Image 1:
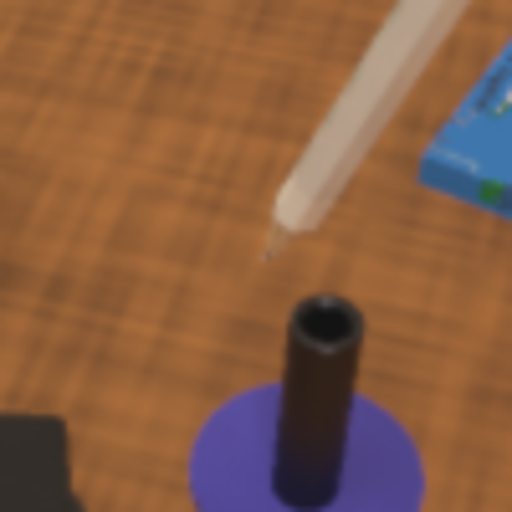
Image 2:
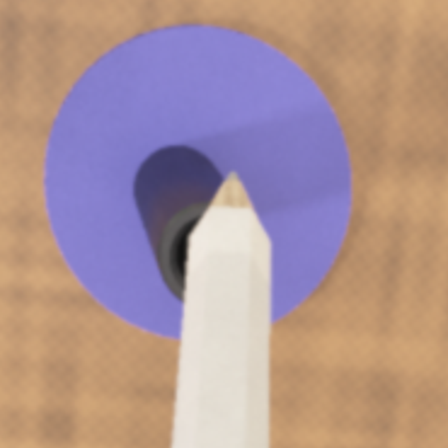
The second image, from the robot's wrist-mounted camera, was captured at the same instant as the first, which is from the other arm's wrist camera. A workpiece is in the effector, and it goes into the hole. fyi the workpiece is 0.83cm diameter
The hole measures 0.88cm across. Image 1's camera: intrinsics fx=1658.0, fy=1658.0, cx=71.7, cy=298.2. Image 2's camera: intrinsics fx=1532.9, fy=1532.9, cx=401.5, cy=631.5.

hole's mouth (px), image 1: [326, 320]
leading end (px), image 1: [266, 259]
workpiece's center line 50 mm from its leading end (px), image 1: [381, 80]
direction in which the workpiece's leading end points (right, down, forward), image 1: [-0.24, 0.50, 0.83]
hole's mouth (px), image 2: [212, 258]
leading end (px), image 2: [233, 175]
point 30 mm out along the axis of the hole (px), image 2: [243, 317]
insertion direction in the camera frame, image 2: [-0.22, -0.42, 0.88]
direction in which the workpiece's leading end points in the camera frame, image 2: [-0.06, -0.68, 0.73]
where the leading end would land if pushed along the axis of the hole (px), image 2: [221, 159]
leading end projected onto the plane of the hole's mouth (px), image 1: [262, 305]

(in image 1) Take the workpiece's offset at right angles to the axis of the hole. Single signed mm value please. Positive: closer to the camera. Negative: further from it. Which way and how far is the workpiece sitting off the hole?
-1.9

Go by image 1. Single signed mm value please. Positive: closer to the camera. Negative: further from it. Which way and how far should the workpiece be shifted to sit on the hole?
1.9

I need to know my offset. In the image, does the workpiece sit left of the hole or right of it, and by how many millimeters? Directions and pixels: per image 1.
Left of it, 11.4 mm

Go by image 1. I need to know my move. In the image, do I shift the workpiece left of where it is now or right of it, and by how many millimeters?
Right of it, 11.4 mm

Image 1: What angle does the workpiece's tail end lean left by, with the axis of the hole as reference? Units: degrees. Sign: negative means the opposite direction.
-16.9

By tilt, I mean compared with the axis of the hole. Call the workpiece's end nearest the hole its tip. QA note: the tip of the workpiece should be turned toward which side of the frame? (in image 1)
Right

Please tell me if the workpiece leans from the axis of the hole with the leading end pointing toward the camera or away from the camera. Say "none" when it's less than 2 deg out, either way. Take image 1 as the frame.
away

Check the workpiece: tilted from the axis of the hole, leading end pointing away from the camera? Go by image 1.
yes
